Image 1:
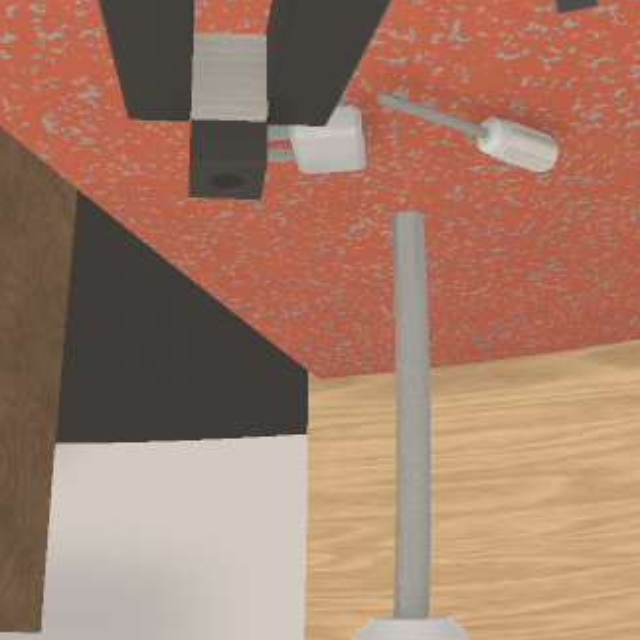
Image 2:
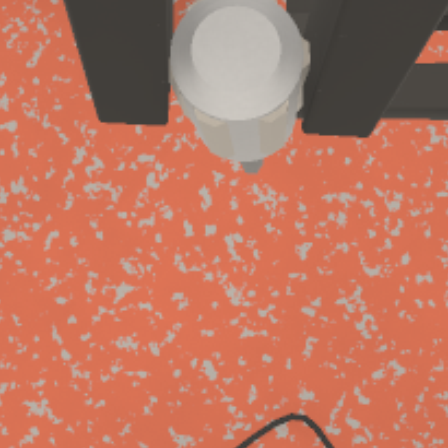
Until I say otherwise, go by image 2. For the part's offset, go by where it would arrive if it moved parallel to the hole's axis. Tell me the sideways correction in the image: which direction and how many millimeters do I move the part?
Right, 8.7 mm

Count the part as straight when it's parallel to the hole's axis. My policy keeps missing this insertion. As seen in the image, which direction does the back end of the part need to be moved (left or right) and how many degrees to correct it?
Right, 5 degrees

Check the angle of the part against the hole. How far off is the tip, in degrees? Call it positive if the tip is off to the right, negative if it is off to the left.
+5°

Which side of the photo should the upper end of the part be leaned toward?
The right.

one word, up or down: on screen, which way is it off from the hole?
down
